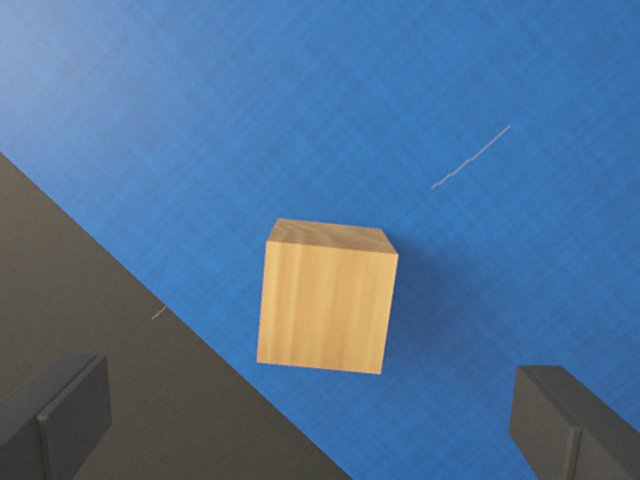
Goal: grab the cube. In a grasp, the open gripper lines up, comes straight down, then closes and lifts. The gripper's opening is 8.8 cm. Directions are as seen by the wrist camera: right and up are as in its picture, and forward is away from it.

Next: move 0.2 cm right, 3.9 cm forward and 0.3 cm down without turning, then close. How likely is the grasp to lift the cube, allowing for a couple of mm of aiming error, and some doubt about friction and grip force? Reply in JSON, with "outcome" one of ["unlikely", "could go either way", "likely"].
{"outcome": "could go either way"}

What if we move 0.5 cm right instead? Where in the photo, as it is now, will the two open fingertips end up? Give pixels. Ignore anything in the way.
[132, 389] and [532, 398]

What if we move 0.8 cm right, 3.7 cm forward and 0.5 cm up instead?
[192, 334] and [486, 340]

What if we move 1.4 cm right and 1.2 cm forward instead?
[191, 373] and [548, 381]

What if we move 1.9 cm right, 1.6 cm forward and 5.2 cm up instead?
[212, 165] and [559, 174]

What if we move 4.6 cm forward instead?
[176, 342] and [451, 349]
